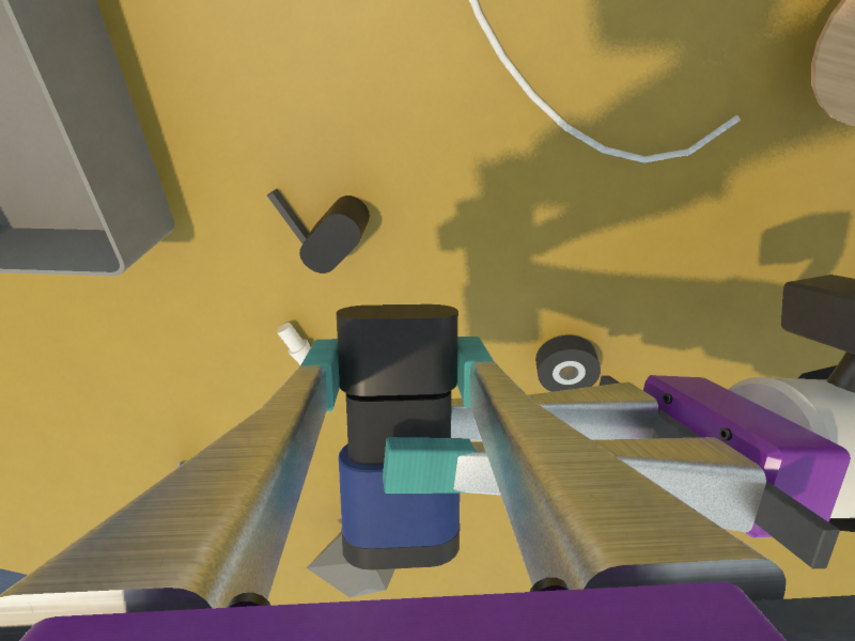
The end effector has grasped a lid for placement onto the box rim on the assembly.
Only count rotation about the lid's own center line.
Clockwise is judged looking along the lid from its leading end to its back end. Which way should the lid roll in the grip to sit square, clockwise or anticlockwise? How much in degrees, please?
0°
